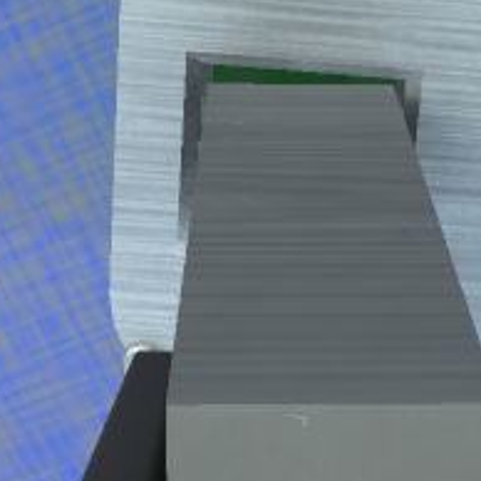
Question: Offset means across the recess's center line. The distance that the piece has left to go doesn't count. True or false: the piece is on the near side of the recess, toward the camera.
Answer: True
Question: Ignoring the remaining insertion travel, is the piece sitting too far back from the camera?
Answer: No.
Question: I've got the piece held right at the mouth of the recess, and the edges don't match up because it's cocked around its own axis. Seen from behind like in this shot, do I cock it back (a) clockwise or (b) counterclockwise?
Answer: a
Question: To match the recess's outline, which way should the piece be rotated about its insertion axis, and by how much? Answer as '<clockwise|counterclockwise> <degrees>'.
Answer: clockwise 3
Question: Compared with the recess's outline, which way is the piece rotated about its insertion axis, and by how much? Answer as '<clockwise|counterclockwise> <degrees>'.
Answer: counterclockwise 3
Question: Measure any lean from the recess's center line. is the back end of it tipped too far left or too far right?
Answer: right
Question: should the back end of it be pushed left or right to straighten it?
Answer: left
